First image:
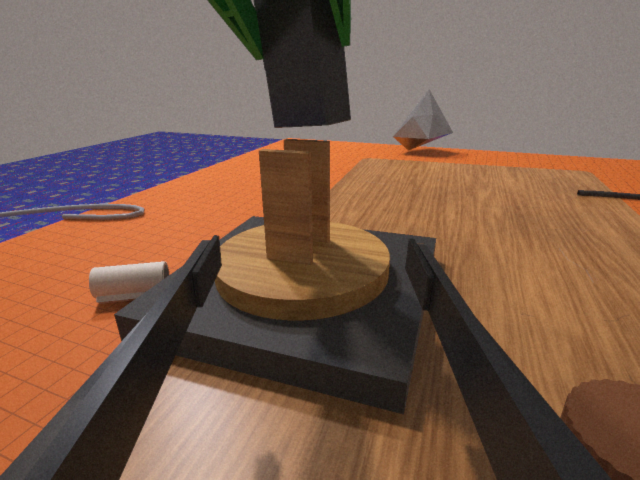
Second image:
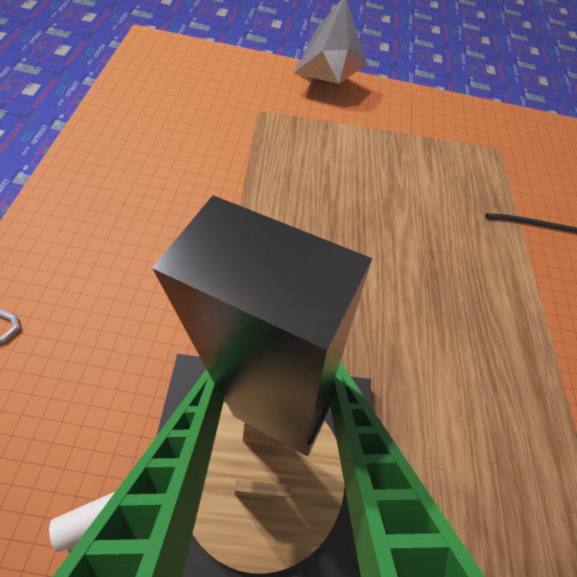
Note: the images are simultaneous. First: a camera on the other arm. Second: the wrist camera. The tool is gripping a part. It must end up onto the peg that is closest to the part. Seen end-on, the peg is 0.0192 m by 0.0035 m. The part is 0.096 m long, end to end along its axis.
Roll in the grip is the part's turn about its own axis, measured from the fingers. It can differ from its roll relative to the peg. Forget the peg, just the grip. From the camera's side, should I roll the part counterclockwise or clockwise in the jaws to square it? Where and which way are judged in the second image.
counterclockwise

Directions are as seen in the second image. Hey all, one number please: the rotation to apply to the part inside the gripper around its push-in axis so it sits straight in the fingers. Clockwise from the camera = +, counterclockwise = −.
-28.2°

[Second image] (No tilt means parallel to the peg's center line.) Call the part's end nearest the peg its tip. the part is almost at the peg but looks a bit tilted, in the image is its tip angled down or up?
its tip is angled down.

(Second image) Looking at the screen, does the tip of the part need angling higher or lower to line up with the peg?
Higher

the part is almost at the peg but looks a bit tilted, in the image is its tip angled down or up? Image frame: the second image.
its tip is angled down.

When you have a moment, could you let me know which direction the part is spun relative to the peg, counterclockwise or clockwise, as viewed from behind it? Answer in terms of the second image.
Clockwise

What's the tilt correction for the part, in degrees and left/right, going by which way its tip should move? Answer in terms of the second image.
6.9° left

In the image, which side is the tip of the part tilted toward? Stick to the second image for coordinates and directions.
Right

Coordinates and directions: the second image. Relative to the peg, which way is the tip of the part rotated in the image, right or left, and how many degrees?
Right, 6.9 degrees

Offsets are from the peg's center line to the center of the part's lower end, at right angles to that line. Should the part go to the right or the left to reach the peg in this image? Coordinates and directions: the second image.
The left

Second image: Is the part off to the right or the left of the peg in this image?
The right
